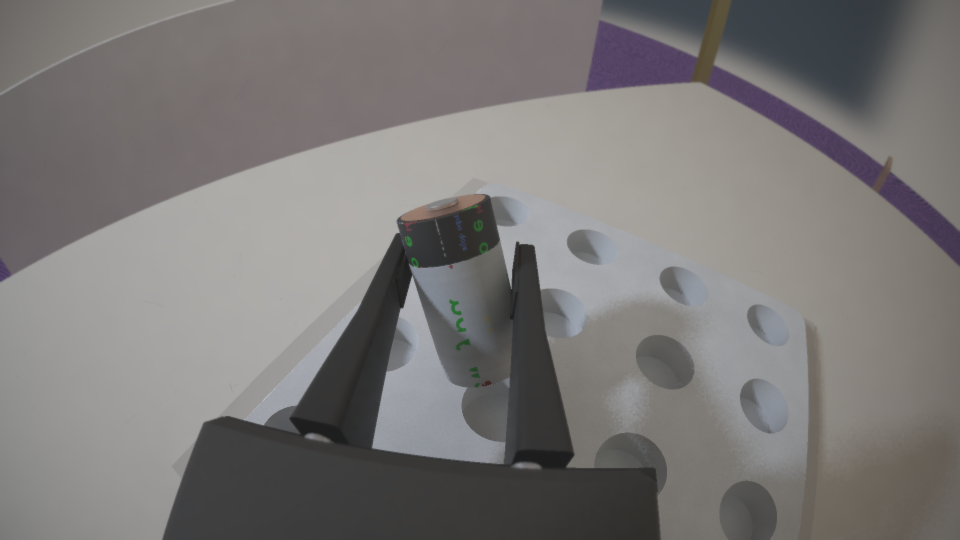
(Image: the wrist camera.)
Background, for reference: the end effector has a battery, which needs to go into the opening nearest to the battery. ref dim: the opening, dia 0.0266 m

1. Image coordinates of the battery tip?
[484, 362]

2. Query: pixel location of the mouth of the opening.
[500, 406]

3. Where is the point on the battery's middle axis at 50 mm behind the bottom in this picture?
[442, 206]

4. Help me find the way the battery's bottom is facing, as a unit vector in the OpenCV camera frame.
[0.23, 0.91, 0.33]

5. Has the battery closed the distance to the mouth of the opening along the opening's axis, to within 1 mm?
no

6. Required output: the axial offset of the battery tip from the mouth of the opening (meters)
0.0181 m

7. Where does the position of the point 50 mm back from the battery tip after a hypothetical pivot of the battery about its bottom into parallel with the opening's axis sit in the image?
[502, 238]

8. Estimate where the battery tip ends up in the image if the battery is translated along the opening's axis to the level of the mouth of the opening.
[480, 391]

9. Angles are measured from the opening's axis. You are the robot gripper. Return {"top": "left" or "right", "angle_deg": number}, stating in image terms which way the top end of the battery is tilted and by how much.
{"top": "left", "angle_deg": 21}

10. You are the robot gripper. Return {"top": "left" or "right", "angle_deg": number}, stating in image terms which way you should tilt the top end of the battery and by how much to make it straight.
{"top": "right", "angle_deg": 21}

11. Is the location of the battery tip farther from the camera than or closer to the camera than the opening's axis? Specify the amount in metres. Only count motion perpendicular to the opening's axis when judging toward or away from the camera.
farther, 0.0043 m

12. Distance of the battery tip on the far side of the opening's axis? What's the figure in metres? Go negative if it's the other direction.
0.0043

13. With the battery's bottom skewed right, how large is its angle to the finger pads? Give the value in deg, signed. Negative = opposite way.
18

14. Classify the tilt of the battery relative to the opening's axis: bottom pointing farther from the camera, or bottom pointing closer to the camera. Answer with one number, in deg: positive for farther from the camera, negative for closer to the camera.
-21

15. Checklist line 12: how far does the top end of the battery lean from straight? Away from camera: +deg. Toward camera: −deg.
21°

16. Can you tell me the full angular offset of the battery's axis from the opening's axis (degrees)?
30 degrees
